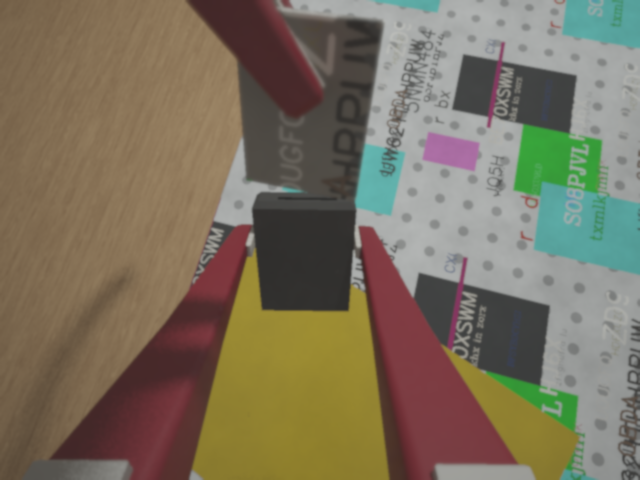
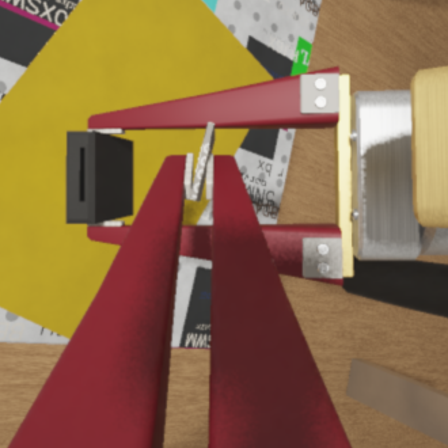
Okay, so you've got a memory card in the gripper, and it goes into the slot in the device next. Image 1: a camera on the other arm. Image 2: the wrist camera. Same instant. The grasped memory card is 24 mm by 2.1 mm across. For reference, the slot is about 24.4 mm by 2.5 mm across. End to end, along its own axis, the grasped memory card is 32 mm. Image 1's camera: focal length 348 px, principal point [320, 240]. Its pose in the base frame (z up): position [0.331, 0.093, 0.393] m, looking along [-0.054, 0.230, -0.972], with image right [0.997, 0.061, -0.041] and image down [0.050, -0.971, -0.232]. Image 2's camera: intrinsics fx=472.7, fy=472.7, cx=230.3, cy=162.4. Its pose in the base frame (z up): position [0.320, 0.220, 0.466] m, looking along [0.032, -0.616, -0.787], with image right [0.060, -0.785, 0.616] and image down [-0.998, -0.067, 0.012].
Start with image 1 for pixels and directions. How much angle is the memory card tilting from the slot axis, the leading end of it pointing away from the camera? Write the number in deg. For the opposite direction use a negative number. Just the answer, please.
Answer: +8
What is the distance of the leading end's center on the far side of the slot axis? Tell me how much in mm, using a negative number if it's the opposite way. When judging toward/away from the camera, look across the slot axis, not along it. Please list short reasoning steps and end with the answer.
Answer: Image 1: leading end at [300, 188], slot at [307, 198]
Image 2: leading end at [205, 169], slot at [82, 174]
Let g be the gap along the axis, d the offset away from image 1's camera, and s the offset to the right in image 1
s ≈ -1.9 mm
In image 1 it looks 2.1 mm out along the axis: 0.9 g + 0.43 d = 2.1
In image 2 it looks -43.2 mm out along the axis: 0.41 g + 0.91 d + 0.08 s = -43.2
Solving: g = 31.8 mm, d = -61.6 mm
Final answer: -61.6
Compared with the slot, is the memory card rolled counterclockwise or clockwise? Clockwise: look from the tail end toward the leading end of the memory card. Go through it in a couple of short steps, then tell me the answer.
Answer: Across its leading end, its midline runs from [247, 178] to [355, 199]
Matched to the slot, that would run from [244, 185] to [356, 192]
So it's rolled about 13° clockwise
Final answer: clockwise
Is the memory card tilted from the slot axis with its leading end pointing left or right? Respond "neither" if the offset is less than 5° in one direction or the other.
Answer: neither
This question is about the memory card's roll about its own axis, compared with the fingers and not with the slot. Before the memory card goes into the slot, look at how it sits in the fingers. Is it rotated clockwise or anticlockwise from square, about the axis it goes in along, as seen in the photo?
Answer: It's rotated clockwise from square.
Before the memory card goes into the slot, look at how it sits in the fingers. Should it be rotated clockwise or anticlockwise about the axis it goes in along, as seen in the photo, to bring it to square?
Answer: It should be rotated anticlockwise.
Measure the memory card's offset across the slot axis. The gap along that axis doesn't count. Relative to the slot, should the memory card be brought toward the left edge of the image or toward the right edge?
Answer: It should be brought toward the right edge.
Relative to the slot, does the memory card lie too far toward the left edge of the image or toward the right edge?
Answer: It lies too far toward the left edge.
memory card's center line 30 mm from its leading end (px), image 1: [307, 26]
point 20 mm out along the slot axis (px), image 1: [307, 150]
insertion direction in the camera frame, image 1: [-0.01, 0.85, 0.53]
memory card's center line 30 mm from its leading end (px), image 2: [202, 161]
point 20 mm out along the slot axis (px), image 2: [61, 173]
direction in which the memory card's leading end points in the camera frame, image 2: [-0.02, 0.10, 1.00]
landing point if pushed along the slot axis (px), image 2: [217, 171]
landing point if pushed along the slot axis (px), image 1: [302, 299]
